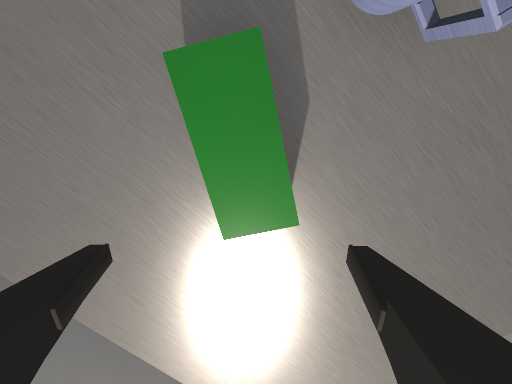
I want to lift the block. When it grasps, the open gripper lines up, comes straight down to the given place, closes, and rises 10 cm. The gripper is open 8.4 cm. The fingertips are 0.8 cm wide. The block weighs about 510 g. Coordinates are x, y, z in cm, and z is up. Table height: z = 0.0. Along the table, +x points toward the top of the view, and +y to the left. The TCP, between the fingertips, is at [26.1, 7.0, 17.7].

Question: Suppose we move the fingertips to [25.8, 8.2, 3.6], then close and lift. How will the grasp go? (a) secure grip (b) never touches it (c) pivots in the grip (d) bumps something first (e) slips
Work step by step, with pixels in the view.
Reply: Open fingertips: [178, 151] and [281, 151]
Their height above the table: 3.6 cm
Way in: a finger hits the block at [286, 157].
Answer: d

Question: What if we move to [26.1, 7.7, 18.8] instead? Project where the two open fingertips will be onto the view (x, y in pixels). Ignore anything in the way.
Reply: [72, 271] and [333, 273]

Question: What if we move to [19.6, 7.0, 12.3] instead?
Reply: [173, 287] and [308, 288]

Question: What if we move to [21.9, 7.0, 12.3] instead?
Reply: [168, 256] and [311, 257]

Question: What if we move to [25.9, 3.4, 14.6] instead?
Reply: [222, 215] and [406, 215]
